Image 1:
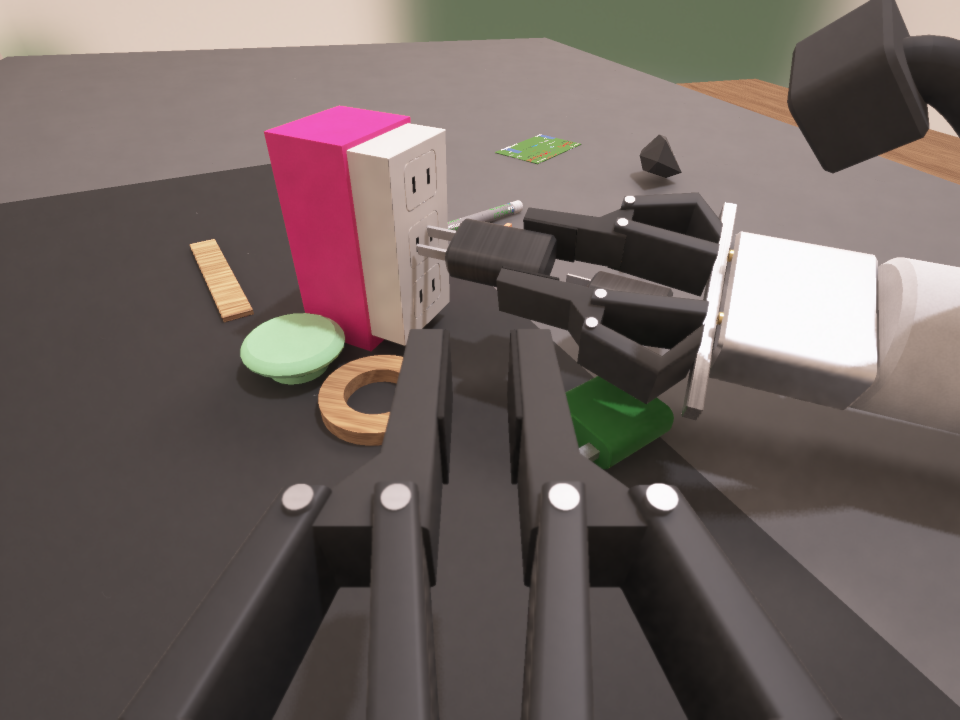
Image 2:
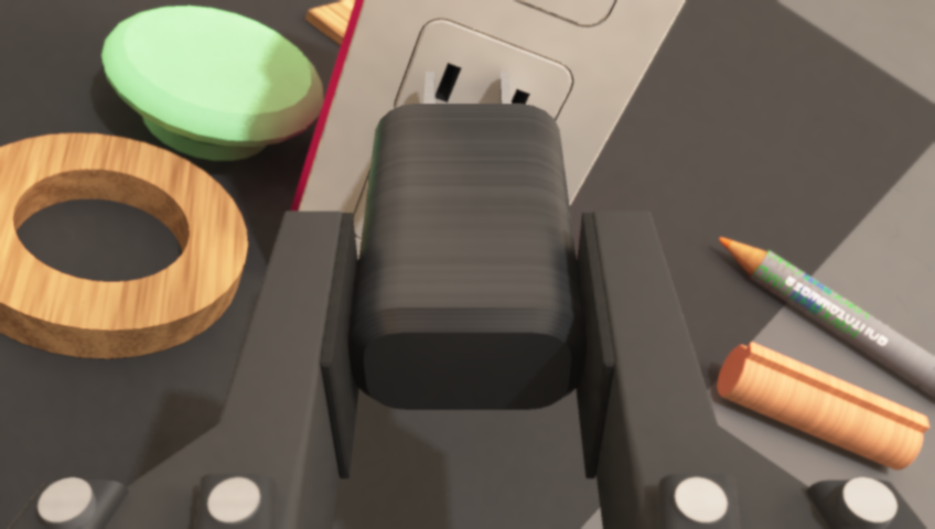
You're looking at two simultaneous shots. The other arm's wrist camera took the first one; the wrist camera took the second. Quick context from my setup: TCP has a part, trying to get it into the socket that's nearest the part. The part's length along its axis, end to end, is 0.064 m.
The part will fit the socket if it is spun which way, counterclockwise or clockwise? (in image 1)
clockwise
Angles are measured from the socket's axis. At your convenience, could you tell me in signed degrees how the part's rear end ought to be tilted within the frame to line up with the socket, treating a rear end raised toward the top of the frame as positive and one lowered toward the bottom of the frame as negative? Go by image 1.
-1.7°
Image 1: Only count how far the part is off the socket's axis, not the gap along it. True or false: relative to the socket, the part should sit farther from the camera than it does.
True
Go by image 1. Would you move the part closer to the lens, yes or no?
No
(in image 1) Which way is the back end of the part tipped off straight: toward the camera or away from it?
The back end is tipped away from the camera.
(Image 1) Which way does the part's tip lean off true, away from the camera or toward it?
Toward
